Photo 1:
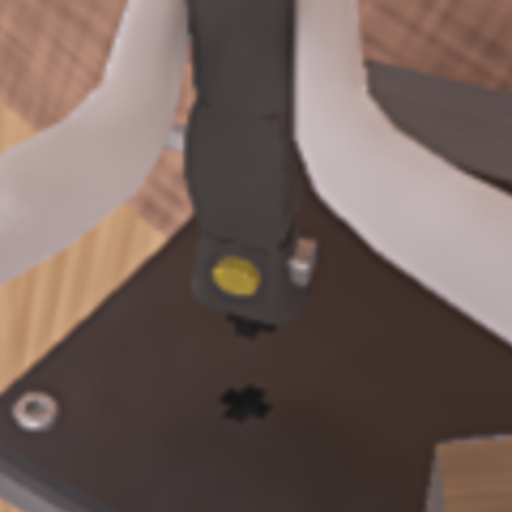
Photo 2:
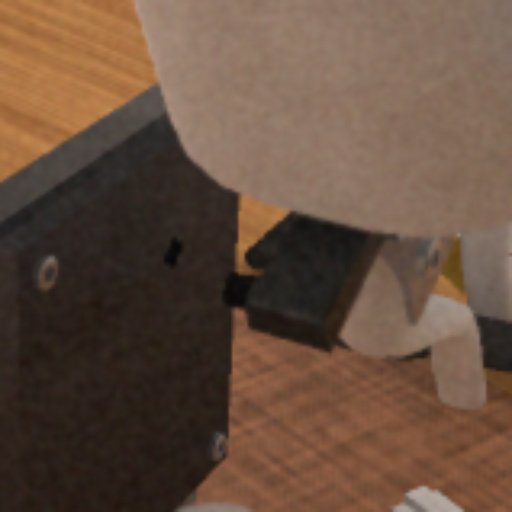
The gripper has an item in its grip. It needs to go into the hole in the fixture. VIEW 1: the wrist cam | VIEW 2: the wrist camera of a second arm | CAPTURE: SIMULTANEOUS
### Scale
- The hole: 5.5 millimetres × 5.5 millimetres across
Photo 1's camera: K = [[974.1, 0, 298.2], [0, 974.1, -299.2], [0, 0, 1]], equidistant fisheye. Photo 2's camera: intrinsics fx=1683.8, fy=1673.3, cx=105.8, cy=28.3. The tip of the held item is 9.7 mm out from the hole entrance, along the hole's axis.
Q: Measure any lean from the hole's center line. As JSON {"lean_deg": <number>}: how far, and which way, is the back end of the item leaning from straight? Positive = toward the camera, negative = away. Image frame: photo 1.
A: {"lean_deg": 7.9}
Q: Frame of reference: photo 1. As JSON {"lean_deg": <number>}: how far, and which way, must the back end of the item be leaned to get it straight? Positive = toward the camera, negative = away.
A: {"lean_deg": -7.9}
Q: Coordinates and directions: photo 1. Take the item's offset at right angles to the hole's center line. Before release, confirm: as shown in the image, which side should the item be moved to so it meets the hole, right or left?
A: Left
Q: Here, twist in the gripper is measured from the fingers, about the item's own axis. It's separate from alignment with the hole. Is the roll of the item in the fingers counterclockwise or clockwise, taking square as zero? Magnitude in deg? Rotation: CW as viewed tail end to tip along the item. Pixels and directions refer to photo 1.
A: Unclear from this view: somewhere between 30.0 degrees clockwise and 2.0 degrees clockwise. I'd look again from closer, or from another side.
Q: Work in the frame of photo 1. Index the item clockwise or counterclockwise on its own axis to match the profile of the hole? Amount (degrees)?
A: Unclear from this view: somewhere between 34.0 degrees clockwise and 5.0 degrees clockwise. I'd look again from closer, or from another side.
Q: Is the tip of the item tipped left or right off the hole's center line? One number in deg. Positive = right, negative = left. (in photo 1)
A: +1.0
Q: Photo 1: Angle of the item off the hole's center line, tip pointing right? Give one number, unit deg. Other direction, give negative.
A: +1.0
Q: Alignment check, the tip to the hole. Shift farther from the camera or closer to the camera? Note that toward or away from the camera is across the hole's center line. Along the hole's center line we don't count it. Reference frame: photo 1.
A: closer
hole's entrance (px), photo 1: (245, 403)
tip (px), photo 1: (253, 320)
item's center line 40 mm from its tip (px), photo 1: (241, 41)
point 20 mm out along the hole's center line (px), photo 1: (242, 283)
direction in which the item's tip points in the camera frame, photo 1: [0.00, 0.94, 0.33]
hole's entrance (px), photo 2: (173, 252)
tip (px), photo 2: (230, 289)
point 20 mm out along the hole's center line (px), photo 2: (287, 286)
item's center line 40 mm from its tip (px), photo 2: (468, 338)
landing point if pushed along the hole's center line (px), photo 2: (176, 272)
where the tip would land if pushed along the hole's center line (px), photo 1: (254, 374)
